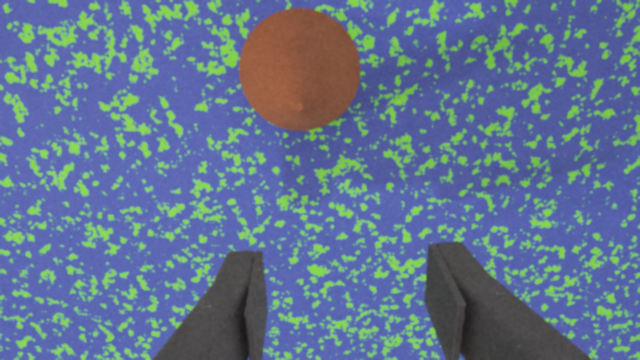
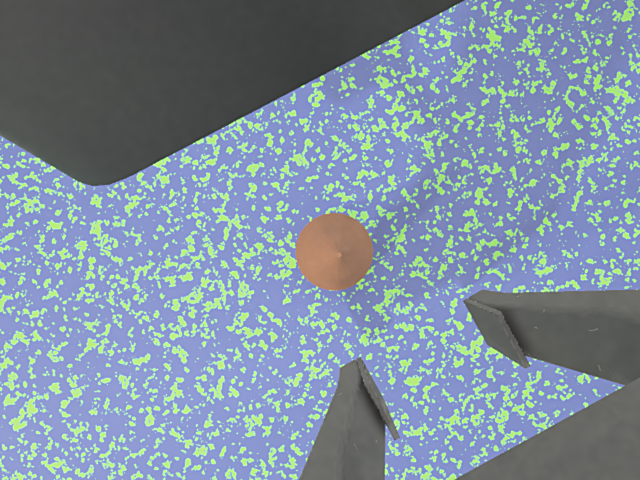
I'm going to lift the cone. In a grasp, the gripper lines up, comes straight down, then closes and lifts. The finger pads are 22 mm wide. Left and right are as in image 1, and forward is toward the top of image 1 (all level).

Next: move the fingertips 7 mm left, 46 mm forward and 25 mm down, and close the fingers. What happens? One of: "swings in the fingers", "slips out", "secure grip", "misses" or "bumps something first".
secure grip

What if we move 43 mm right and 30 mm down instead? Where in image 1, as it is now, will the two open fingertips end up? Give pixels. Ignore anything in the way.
(385, 229) and (518, 224)

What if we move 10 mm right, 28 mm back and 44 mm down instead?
(299, 272) and (418, 267)

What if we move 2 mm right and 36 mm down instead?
(278, 224) and (408, 219)
